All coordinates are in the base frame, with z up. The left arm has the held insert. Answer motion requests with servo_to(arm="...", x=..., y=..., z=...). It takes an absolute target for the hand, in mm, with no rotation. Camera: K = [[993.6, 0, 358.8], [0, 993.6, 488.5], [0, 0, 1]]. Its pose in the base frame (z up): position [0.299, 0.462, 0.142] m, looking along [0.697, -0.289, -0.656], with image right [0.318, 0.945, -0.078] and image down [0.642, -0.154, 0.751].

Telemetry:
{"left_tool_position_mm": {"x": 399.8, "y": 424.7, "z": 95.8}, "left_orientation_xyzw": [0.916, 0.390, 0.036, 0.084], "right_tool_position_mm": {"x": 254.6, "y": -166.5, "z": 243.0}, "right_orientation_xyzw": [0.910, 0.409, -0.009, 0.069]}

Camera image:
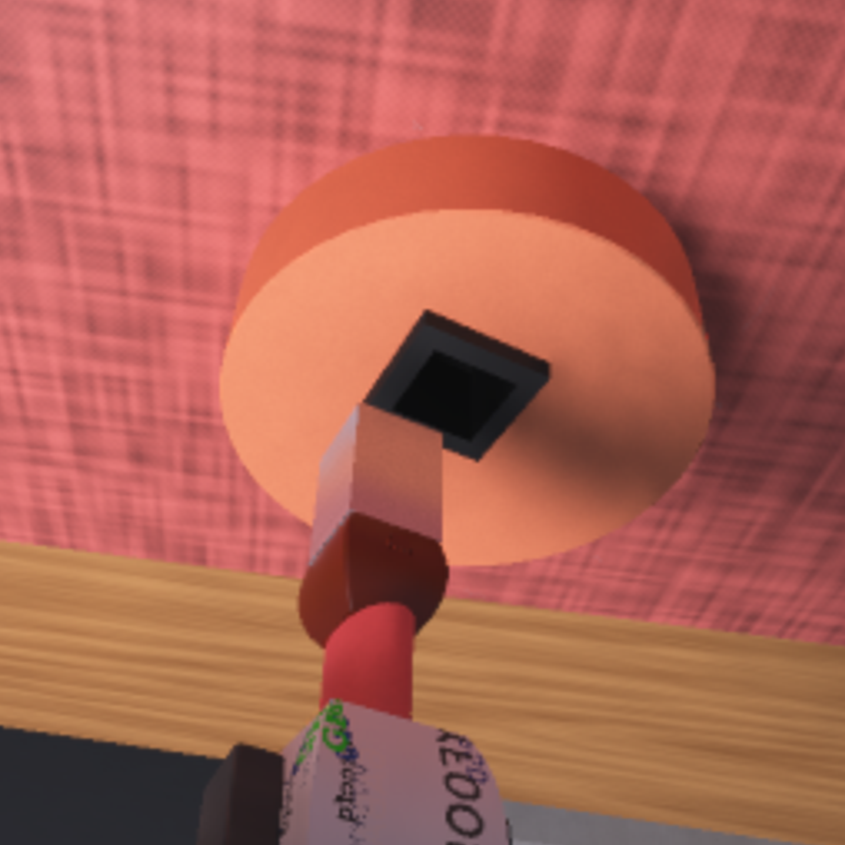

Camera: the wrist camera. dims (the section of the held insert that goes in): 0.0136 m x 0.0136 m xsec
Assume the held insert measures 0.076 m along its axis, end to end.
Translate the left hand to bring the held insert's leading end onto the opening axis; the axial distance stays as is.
servo_to(arm="left", x=407.8, y=433.5, z=95.8)

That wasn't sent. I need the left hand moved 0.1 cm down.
servo_to(arm="left", x=399.8, y=424.7, z=94.8)
